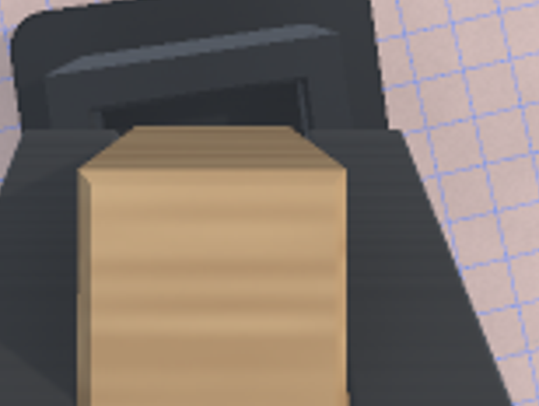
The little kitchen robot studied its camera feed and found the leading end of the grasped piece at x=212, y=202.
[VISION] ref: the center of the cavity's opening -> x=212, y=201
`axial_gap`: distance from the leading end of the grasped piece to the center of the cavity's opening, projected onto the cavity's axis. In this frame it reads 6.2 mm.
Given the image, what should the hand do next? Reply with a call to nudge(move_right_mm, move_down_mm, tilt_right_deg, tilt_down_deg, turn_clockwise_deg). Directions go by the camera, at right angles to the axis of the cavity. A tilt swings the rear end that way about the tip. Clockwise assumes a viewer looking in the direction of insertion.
nudge(0.1, 0.9, 0, 3, -8)
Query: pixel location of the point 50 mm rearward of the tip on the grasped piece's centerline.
x=212, y=273
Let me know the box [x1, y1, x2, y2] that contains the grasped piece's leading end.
[144, 134, 280, 271]
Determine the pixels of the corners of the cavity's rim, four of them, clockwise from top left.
x=93, y=112, x=302, y=82, x=332, y=289, x=124, y=320
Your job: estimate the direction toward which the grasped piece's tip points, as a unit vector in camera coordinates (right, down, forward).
[0.00, 0.03, 1.00]
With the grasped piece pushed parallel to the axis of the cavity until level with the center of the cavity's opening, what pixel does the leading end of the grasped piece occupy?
x=212, y=194
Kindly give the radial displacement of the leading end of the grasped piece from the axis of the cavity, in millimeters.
0.9 mm
